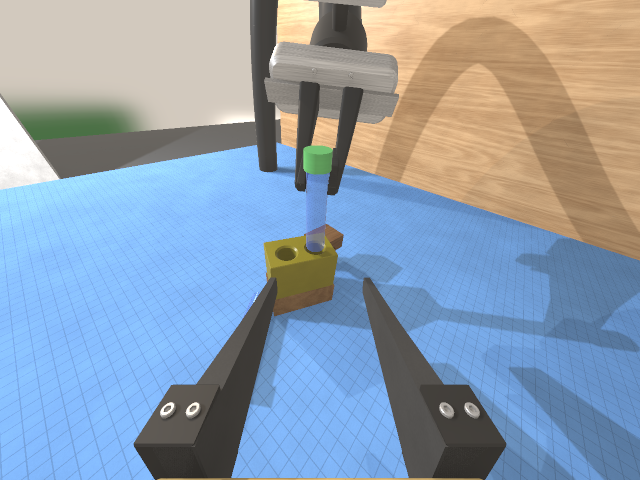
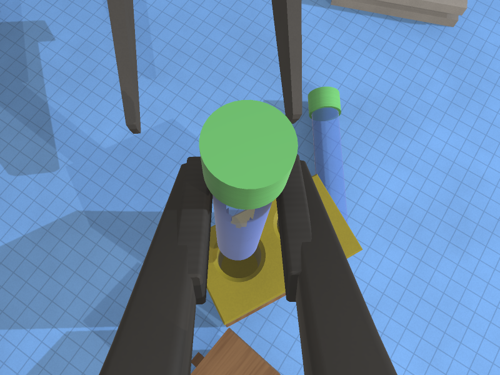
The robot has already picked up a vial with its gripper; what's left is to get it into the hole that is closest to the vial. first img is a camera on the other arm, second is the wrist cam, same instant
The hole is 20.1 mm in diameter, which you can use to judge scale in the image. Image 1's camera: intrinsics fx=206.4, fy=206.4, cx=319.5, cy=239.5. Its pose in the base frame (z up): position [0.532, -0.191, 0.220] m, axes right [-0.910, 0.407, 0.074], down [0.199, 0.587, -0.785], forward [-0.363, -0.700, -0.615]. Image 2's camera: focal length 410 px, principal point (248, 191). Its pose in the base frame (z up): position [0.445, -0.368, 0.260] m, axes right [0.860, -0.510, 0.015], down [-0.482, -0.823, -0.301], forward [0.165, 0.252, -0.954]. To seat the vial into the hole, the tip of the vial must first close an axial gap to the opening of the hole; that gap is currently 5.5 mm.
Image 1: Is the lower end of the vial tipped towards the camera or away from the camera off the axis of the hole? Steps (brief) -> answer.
Lower end at (315, 246)
50 mm back along its center line: (316, 204)
If it were straight, that would be at (318, 203)
The difference has a component of 0.9 px towards the camera
At about 0.54 px/mm, that's 0.9 / 0.54 = 1.7 mm
Its upper end leans asin(1.7 / 50) = 2° that way, so its lower end points away from the camera
So: away
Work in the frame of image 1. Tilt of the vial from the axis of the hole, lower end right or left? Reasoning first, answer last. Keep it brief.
Lower end at (315, 246)
50 mm back along its center line: (316, 204)
If it were straight, that would be at (318, 203)
The difference has a component of 2.1 px left
At about 1.13 px/mm, that's 2.1 / 1.13 = 1.9 mm
Its upper end leans asin(1.9 / 50) = 2° that way, so its lower end points right
So: right
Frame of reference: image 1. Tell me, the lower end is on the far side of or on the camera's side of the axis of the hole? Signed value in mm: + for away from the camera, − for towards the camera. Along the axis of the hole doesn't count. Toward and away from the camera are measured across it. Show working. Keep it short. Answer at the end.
Lower end at (315, 246), hole at (315, 247)
Gap along the axis ≈ 5.5 mm
Pushed straight in, it lands at (315, 250)
Its miss has a component of 3.5 px towards the camera
Scale that way ≈ 0.61 px/mm
Offset = 3.5 / 0.61 = 5.7 mm
So: -5.7
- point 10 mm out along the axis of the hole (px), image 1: (315, 240)
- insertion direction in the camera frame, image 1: [-0.07, 0.78, 0.62]
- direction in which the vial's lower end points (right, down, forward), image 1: [-0.04, 0.77, 0.64]
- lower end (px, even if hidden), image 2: (237, 240)
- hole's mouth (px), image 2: (239, 255)
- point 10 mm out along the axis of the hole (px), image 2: (238, 251)
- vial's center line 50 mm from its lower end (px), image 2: (241, 206)
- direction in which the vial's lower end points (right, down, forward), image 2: [-0.05, 0.33, 0.94]
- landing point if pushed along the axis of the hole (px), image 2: (237, 242)
